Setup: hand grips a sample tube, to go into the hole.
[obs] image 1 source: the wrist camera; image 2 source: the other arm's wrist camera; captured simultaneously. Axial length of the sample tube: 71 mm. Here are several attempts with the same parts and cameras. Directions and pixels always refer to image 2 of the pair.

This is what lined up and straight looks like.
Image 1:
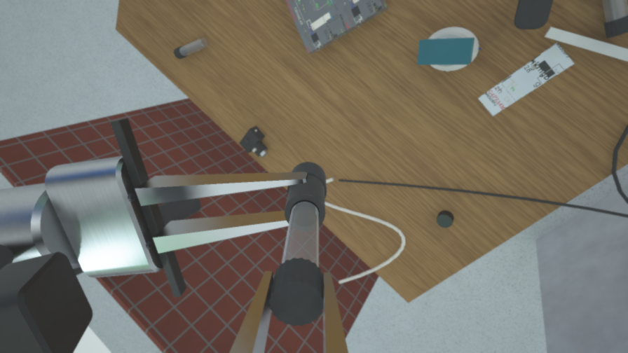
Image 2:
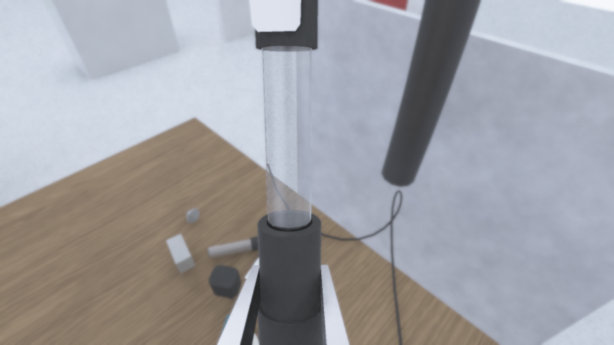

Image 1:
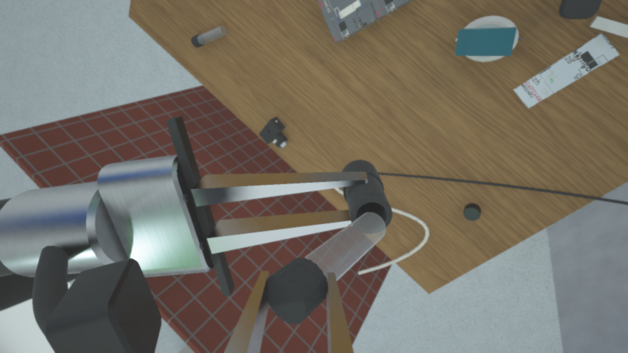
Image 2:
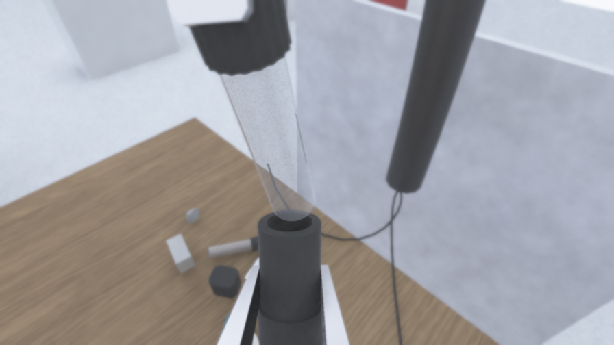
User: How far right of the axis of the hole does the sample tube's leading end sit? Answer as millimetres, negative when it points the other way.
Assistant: 1.8
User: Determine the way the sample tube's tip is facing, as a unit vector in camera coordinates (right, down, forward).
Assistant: [0.14, 0.65, 0.75]

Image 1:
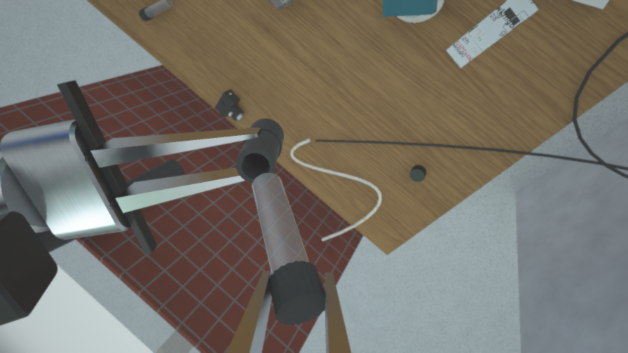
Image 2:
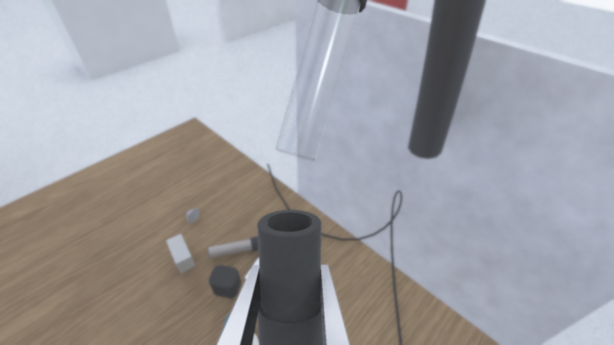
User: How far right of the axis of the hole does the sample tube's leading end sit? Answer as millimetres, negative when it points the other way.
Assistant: 2.2
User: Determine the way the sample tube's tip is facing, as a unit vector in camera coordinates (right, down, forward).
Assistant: [-0.28, 0.96, 0.04]

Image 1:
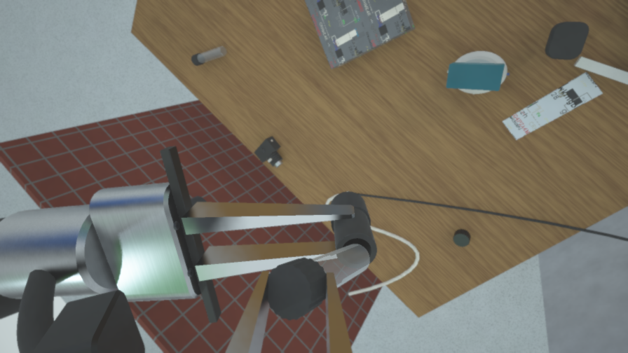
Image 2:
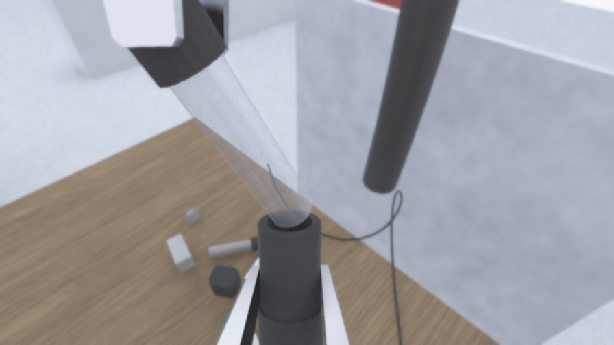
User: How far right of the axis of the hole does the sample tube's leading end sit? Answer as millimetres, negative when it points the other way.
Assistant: 1.5
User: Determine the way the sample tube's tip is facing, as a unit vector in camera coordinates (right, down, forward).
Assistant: [0.40, 0.69, 0.60]

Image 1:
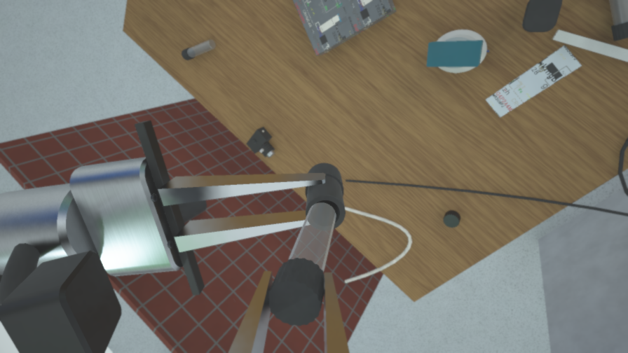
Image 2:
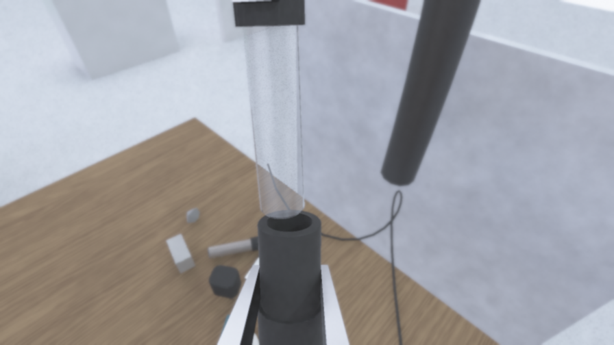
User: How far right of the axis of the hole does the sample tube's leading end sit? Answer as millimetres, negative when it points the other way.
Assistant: -2.3
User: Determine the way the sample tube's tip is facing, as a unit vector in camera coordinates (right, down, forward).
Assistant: [0.03, 0.91, 0.41]
